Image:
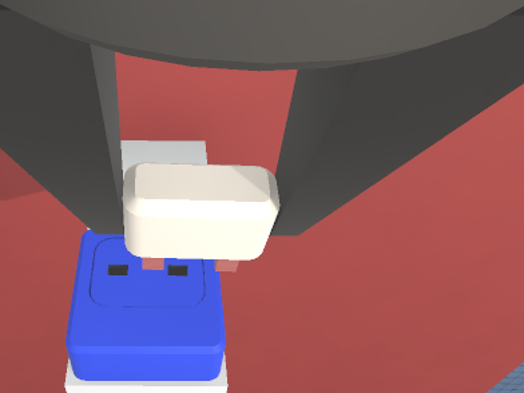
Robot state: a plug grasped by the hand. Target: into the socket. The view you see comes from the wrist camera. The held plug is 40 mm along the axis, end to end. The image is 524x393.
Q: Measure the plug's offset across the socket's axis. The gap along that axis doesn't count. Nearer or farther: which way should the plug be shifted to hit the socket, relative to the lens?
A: Farther
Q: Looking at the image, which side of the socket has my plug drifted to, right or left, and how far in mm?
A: Right, 13.7 mm
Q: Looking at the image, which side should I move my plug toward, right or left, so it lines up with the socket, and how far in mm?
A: Left, 13.7 mm
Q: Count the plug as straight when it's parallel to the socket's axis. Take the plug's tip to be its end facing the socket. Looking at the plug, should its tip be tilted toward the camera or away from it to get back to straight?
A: toward
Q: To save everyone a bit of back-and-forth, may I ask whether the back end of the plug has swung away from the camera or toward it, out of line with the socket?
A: Toward
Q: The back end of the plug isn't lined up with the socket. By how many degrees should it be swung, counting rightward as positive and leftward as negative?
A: -2°
